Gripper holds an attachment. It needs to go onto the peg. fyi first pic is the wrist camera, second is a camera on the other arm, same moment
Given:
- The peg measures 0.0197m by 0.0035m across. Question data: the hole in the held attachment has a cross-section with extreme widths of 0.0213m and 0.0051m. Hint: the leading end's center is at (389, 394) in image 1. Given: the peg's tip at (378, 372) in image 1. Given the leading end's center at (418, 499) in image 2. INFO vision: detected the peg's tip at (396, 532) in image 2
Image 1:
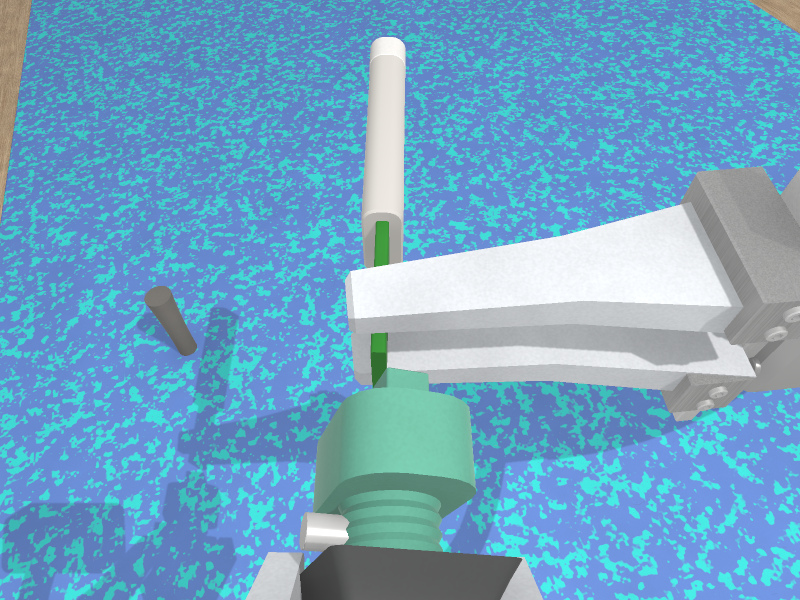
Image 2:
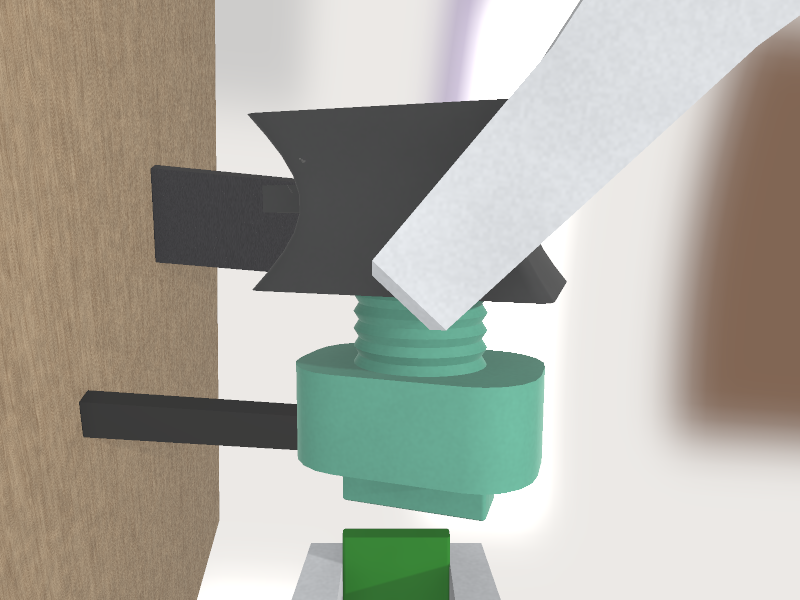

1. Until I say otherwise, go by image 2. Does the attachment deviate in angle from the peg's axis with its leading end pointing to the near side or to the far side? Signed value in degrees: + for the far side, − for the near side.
1

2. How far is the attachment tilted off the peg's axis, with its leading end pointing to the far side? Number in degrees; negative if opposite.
1

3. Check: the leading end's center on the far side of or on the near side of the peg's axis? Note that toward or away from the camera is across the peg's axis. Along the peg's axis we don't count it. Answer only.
near side

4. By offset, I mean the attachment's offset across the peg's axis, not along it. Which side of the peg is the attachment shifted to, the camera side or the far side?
The camera side, 2.6 mm.

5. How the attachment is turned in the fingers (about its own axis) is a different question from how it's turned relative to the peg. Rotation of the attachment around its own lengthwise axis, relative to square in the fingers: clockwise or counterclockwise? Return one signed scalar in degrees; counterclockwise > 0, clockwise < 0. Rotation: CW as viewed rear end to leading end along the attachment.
-18

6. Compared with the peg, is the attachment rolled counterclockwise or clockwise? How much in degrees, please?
clockwise, 18°

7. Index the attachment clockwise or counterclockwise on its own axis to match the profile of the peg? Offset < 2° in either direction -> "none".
counterclockwise
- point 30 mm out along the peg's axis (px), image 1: (375, 498)
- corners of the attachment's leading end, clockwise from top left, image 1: (387, 366), (429, 372), (391, 419), (354, 414)
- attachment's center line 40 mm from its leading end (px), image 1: (389, 586)
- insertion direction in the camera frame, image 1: [0.01, -0.83, 0.56]
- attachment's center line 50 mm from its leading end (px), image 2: (420, 217)
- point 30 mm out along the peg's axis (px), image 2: (396, 373)
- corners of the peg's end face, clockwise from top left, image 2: (343, 528), (448, 528), (450, 537), (341, 537)
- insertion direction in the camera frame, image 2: [0.00, 0.99, 0.11]
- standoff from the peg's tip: 7.7 mm
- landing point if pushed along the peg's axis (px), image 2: (418, 540)
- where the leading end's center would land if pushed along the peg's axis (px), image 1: (390, 364)
